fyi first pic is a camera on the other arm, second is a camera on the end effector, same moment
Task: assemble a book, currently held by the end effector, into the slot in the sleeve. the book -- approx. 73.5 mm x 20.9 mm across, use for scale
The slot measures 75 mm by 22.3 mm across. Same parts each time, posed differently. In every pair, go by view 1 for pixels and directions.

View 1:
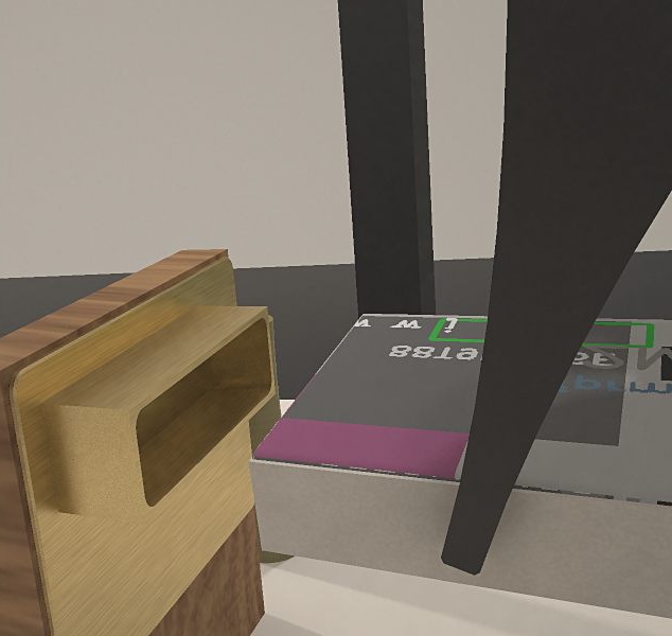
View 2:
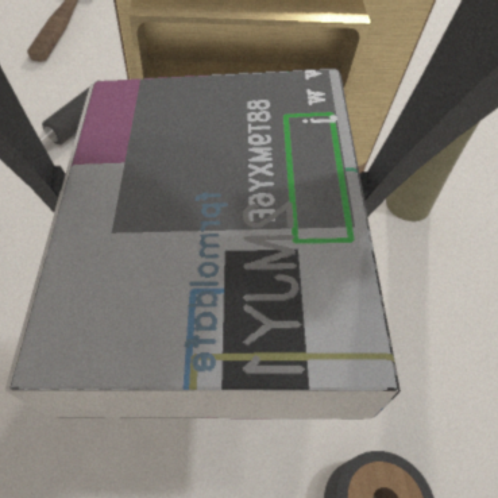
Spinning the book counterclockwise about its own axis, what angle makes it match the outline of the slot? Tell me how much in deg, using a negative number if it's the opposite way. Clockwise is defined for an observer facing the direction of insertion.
-5
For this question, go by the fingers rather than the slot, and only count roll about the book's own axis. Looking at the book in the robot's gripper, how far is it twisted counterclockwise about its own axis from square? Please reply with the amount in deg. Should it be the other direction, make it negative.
5
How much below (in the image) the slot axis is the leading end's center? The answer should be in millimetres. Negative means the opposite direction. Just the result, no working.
1.8
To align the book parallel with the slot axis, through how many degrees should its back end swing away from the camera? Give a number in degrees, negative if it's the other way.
1

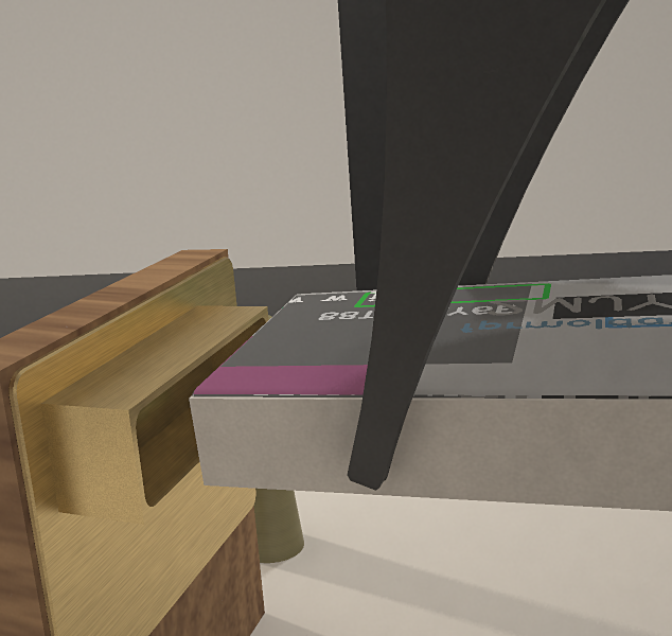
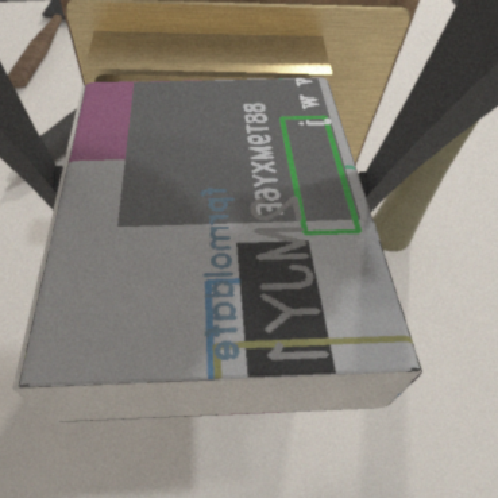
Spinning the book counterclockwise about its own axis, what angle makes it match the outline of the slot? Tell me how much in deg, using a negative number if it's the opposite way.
-1
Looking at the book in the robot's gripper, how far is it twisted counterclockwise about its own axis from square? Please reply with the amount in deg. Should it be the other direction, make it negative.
1
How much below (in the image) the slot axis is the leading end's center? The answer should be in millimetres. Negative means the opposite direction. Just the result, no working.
-6.3
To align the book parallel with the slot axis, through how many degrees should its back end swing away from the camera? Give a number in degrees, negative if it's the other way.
-1

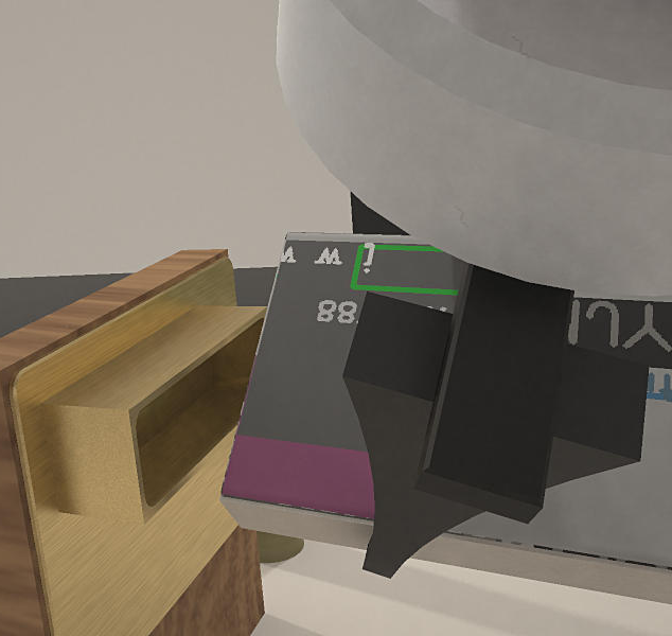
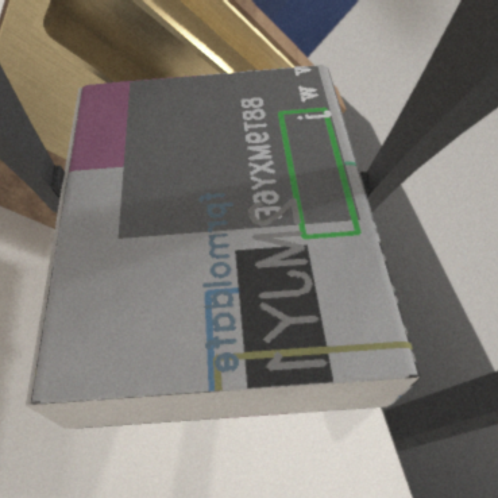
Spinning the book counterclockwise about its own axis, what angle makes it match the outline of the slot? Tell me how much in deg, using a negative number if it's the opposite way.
-43
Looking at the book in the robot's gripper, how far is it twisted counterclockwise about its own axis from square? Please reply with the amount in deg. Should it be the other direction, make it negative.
4
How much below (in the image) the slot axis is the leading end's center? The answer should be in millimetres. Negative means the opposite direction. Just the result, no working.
-7.5
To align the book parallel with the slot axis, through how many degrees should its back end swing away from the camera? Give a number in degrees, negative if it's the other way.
-4

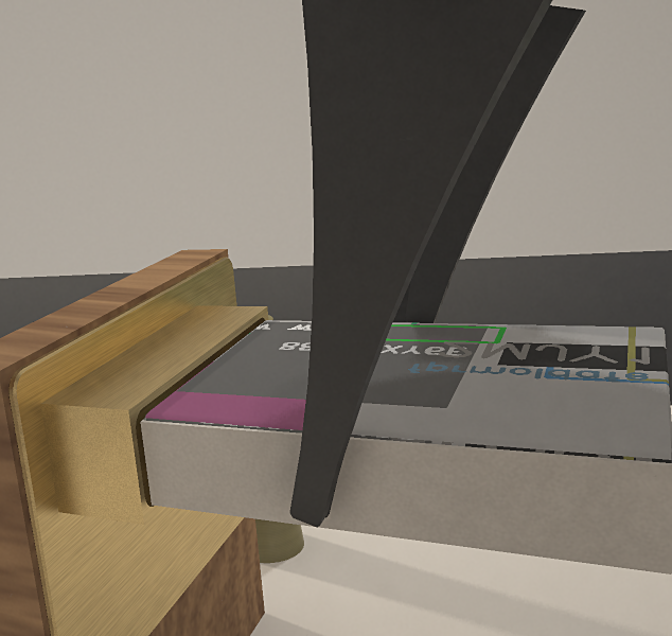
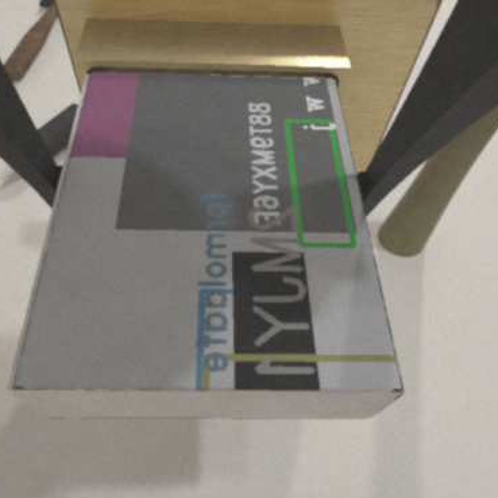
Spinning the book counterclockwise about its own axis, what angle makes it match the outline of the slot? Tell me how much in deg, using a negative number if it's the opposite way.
0
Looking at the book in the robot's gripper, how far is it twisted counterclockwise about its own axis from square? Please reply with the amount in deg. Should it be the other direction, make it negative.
0
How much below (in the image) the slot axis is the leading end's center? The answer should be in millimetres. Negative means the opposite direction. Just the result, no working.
0.0
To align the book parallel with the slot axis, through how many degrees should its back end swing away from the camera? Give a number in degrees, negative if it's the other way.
0

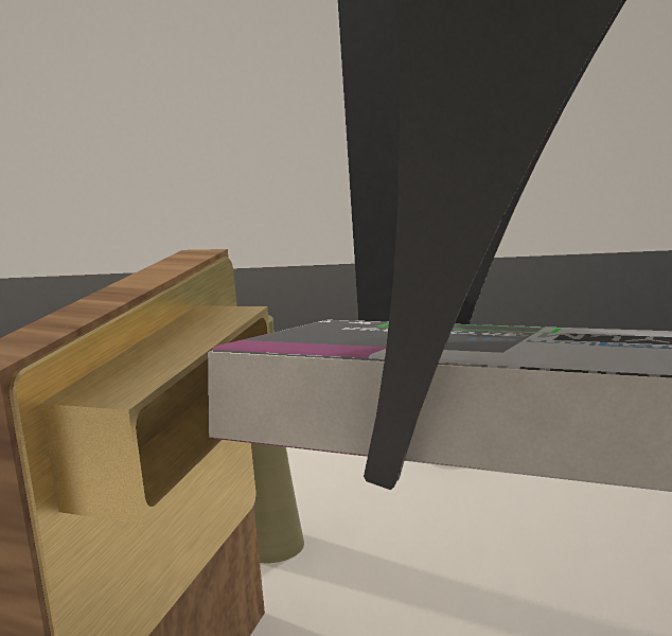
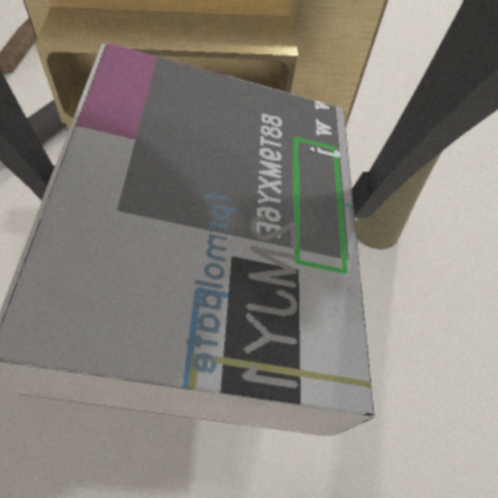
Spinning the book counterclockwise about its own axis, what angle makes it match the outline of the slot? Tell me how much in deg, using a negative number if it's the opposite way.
11
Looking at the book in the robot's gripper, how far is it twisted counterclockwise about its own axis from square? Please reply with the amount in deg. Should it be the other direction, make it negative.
-11
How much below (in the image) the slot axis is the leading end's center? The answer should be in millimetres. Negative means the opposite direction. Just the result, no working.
-8.0
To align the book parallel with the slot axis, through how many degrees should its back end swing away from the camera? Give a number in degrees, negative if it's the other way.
3

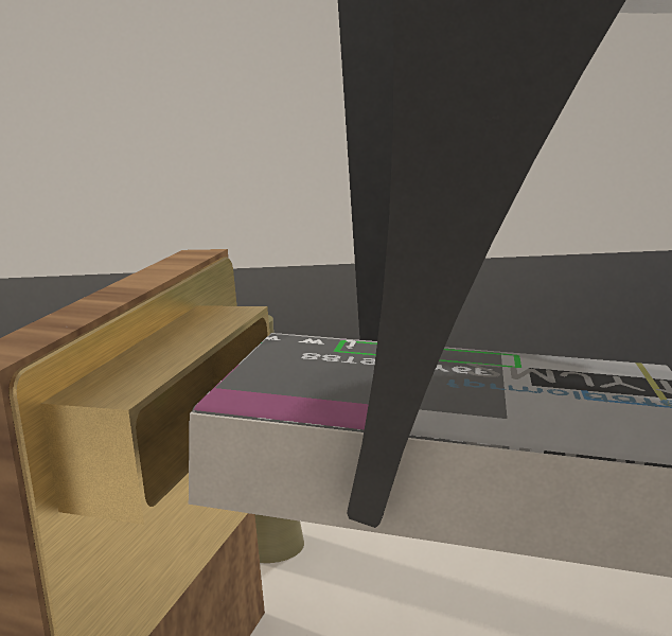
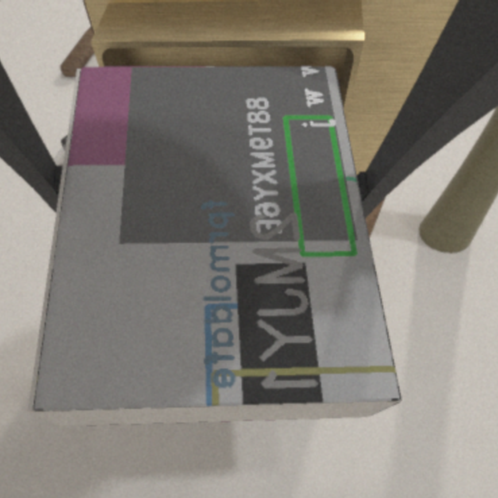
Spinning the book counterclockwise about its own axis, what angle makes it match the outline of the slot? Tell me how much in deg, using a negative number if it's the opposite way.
5
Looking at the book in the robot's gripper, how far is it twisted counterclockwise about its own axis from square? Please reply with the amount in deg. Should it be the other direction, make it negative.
0
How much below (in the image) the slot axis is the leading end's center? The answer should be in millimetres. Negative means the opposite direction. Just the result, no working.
1.0
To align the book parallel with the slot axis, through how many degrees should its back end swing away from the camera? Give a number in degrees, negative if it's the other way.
-10
